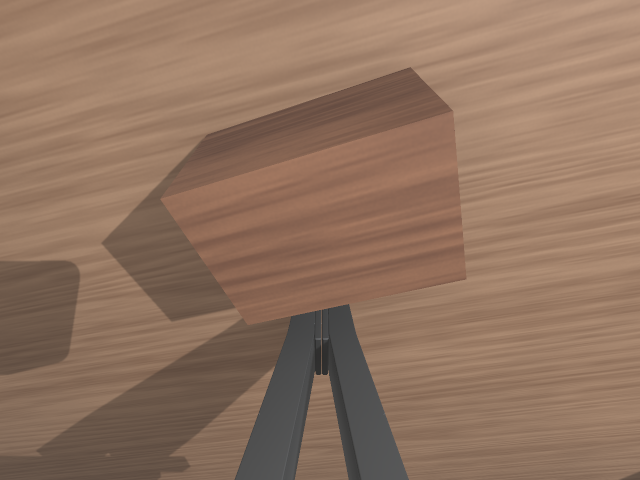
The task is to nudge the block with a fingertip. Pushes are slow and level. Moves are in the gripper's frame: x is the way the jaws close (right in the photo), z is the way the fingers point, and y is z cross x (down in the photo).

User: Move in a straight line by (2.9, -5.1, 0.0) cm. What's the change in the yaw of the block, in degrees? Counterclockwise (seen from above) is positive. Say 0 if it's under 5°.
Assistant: 27
